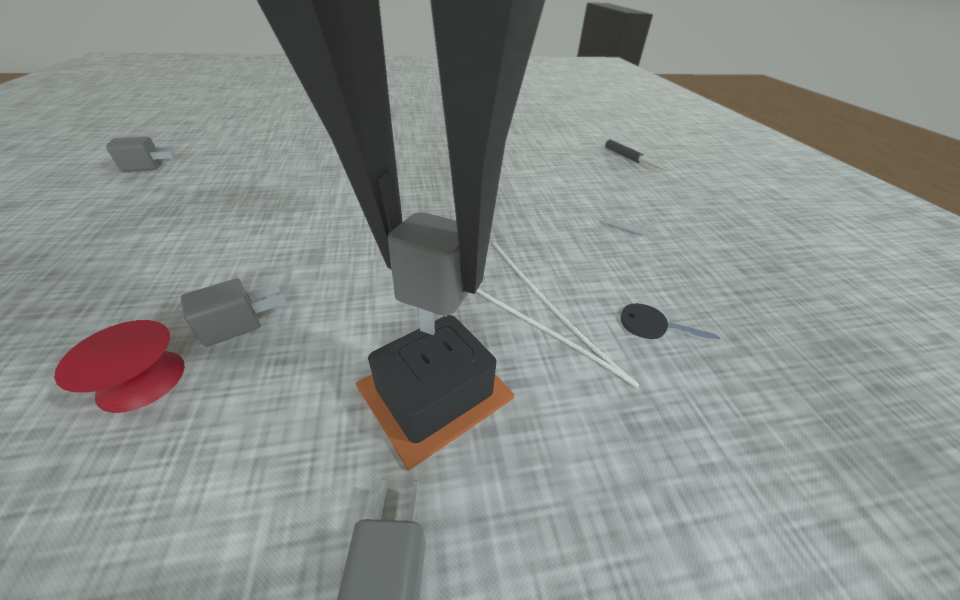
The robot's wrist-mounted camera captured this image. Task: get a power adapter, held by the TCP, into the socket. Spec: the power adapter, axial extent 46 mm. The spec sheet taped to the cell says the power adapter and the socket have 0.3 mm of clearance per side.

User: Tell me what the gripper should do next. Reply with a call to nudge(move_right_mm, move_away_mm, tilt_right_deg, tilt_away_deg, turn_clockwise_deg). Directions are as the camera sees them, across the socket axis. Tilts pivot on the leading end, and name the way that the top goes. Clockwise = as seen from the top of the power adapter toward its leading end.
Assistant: nudge(0.1, 0.1, -2, -3, 30)
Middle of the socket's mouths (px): [436, 351]
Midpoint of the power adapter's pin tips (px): [434, 323]
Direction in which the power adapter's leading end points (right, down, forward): [-0.06, 0.76, 0.64]
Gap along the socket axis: 19.9 mm
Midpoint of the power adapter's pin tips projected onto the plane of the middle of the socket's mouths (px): [436, 352]
